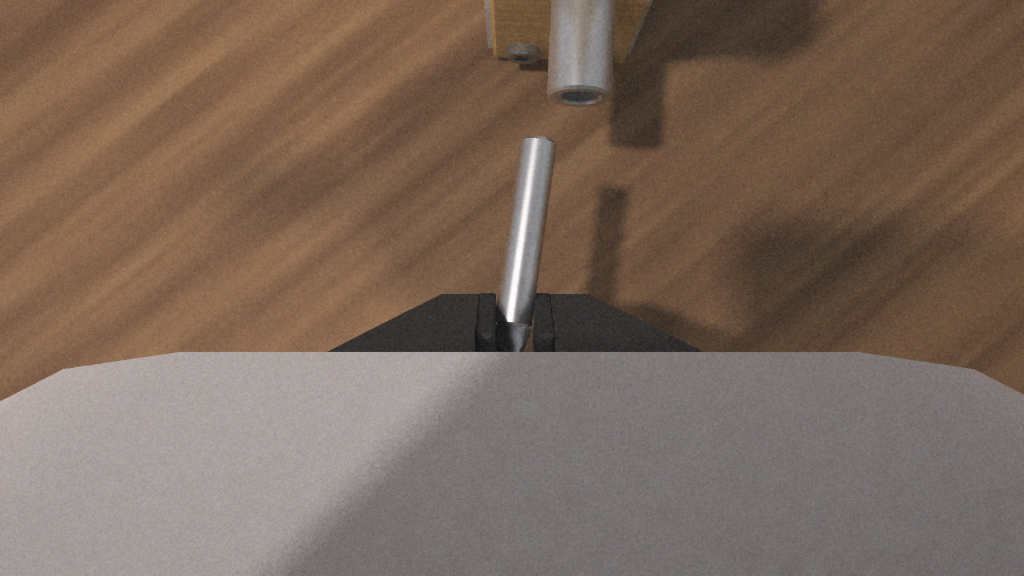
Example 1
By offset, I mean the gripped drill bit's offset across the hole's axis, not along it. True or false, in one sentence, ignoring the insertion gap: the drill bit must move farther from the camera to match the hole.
True, it must move farther from the camera.
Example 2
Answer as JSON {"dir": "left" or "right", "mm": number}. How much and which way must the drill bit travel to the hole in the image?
{"dir": "right", "mm": 5.4}
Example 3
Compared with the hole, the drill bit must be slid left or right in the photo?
Right
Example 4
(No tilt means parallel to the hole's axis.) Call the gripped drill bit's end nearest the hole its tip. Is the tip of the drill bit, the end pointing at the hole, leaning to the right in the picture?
Yes
